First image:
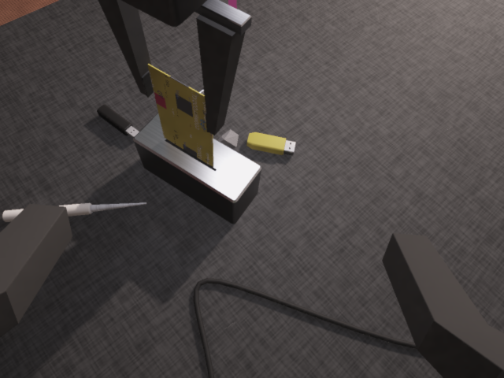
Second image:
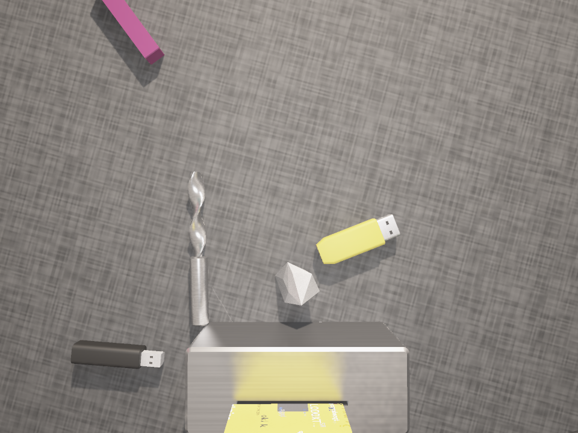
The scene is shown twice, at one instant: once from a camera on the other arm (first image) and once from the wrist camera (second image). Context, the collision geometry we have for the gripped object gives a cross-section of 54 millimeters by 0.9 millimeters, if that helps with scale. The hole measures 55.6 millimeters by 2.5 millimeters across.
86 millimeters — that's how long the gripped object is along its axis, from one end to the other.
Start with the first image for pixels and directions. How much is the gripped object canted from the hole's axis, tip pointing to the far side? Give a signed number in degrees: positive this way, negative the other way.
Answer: -1

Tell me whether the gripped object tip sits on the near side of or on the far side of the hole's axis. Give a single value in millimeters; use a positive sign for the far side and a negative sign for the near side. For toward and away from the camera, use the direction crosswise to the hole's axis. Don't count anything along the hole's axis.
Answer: 1.9

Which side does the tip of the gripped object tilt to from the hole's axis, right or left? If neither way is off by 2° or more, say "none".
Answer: none

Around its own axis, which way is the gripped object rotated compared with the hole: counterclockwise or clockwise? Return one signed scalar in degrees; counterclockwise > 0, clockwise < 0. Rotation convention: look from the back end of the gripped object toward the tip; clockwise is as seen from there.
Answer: 0
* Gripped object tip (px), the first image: [188, 151]
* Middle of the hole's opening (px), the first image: [190, 154]
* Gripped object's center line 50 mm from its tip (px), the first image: [183, 115]
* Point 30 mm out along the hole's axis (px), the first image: [187, 135]
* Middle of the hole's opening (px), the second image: [292, 403]
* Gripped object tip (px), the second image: [287, 404]
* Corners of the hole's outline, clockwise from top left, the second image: [236, 400], [348, 400], [348, 405], [236, 405]
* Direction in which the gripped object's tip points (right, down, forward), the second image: [-0.01, 0.03, 1.00]
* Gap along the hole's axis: 2.4 mm
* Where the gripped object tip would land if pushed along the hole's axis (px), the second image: [287, 402]
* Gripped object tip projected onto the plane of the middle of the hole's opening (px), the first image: [188, 153]

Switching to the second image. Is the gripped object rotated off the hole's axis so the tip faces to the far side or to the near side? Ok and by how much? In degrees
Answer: Far side, 1°
